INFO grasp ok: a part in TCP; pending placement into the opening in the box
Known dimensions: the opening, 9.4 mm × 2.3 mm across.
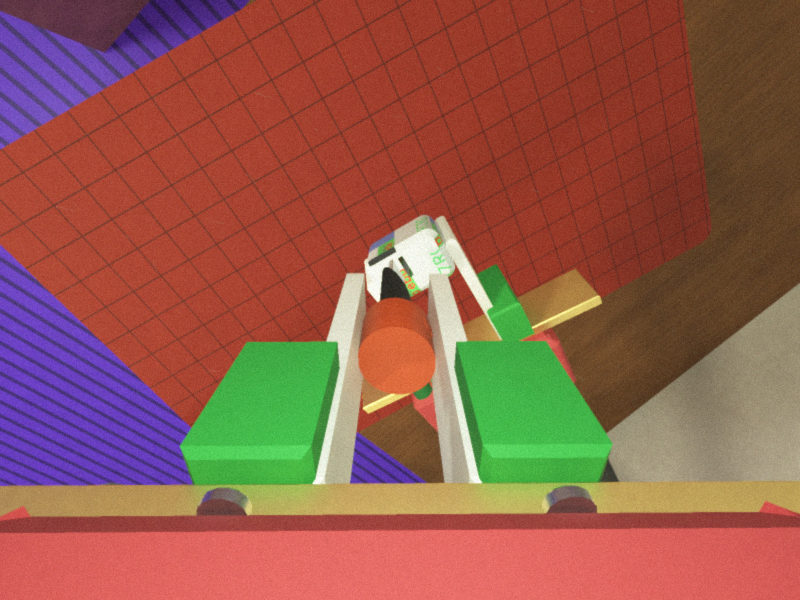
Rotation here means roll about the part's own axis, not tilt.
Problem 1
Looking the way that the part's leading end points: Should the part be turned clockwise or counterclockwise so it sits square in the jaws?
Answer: Clockwise
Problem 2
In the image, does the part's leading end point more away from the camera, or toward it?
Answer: Away
